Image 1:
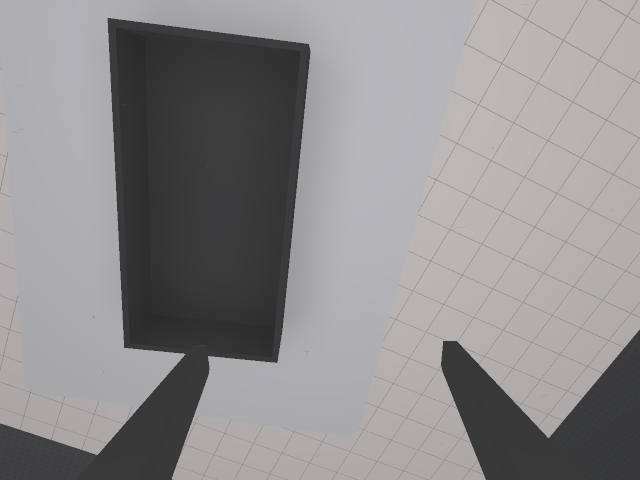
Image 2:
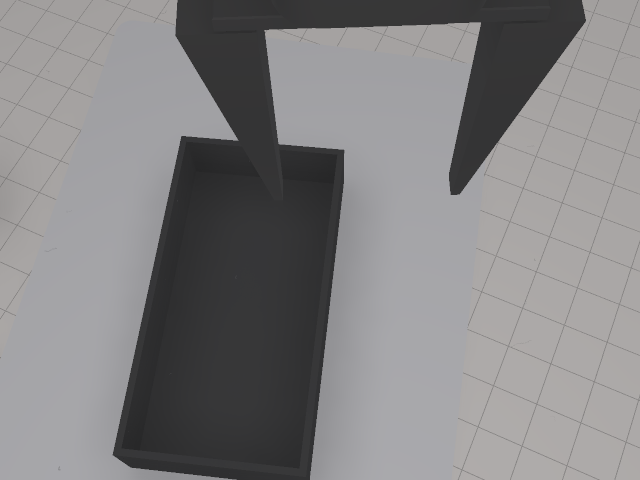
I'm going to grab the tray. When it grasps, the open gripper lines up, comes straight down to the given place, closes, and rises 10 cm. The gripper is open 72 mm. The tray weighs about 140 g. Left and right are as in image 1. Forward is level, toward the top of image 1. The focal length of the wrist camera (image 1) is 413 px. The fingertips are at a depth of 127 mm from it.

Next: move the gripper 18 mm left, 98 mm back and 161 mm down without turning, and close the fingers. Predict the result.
A finger hits the tray on the way in.
